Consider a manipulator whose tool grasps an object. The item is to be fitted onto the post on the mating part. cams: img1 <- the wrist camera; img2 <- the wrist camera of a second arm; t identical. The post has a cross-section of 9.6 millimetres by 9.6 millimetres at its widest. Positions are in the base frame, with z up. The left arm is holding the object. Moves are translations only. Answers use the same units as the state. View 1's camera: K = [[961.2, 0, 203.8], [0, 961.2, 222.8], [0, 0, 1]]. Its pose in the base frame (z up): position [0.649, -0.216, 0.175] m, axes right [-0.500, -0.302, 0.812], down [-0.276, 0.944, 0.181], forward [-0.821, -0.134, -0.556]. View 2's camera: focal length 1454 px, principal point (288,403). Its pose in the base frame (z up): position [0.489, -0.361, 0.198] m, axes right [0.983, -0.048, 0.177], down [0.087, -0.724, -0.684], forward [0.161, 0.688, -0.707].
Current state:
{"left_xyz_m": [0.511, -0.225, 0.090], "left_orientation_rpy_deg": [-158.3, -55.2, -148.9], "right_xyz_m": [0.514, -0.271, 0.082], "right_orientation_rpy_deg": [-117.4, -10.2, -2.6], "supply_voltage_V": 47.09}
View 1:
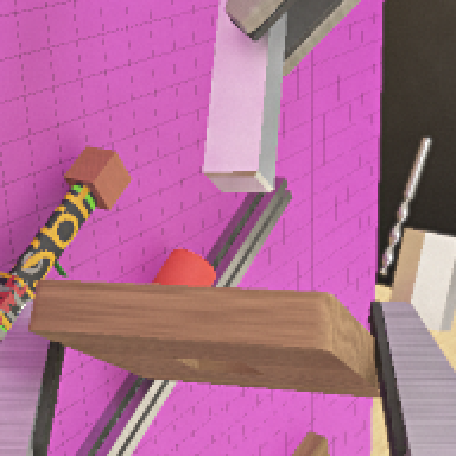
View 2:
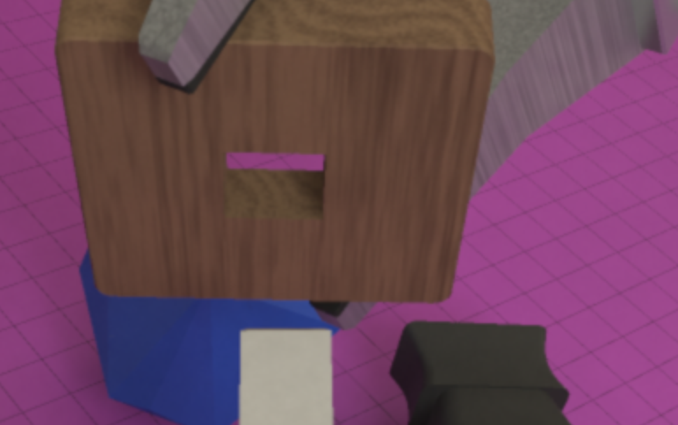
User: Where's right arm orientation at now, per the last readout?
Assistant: [-117.4, -10.2, -2.6]
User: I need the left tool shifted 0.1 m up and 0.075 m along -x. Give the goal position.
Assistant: [0.436, -0.225, 0.190]
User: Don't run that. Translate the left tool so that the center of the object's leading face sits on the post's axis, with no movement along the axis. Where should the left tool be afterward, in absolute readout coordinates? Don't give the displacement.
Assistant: [0.512, -0.225, 0.091]
